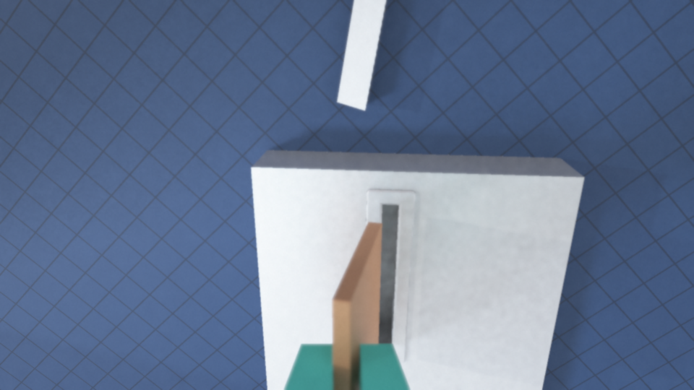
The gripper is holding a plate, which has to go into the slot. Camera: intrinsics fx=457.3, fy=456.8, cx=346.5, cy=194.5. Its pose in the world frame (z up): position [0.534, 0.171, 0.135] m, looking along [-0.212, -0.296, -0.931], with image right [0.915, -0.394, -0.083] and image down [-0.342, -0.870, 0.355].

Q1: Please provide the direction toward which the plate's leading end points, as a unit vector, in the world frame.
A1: [0.14, -0.06, -0.99]
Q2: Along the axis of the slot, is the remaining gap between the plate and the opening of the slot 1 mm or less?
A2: no
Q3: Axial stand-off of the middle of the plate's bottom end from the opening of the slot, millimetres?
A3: 8 mm
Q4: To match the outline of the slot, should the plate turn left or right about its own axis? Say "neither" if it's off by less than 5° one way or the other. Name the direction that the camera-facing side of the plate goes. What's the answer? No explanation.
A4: neither
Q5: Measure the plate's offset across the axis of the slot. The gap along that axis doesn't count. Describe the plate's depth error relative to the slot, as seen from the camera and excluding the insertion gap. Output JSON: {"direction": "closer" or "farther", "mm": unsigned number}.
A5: {"direction": "farther", "mm": 1}
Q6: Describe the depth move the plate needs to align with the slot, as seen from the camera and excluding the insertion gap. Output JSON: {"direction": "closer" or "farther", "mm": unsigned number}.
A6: {"direction": "closer", "mm": 1}
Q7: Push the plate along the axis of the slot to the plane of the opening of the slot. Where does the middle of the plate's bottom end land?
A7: [374, 285]
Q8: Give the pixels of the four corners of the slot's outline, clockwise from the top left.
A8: [382, 205], [399, 205], [392, 352], [377, 351]
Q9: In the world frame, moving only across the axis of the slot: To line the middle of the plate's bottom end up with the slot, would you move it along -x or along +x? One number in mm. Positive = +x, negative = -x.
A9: +4
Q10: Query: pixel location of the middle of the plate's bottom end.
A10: [373, 301]
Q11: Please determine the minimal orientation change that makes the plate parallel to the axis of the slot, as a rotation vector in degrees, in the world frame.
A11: [3, 8, 0]
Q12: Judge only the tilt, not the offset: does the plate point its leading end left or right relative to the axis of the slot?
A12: right
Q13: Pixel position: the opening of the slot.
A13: [387, 283]
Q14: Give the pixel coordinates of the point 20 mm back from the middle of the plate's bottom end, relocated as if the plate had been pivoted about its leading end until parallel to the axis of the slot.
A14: [370, 349]
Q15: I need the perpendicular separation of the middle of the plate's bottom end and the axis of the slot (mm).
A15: 4 mm
